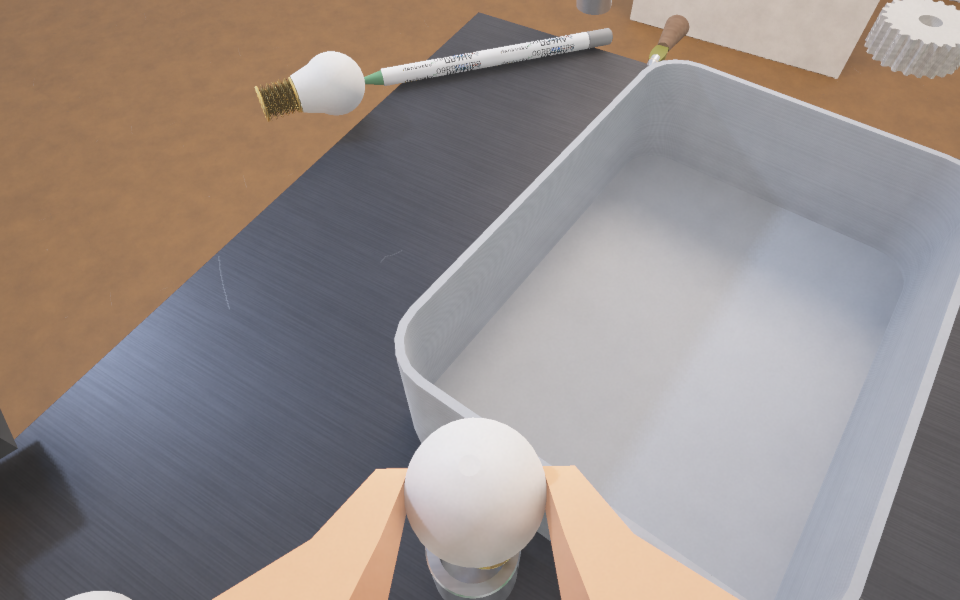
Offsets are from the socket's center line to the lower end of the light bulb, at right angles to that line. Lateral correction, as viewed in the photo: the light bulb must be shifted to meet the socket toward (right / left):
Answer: Left
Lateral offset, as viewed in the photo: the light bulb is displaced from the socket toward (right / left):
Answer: Right
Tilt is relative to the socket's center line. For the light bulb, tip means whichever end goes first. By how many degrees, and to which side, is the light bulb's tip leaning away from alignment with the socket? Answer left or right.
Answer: 3 degrees, right
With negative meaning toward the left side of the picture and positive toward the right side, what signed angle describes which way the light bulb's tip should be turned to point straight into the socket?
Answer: -3°
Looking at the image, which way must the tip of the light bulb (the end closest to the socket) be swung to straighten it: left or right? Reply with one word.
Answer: left
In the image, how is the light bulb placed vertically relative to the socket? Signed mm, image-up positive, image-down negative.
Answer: +1.1 mm
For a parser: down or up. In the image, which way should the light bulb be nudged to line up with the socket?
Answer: down
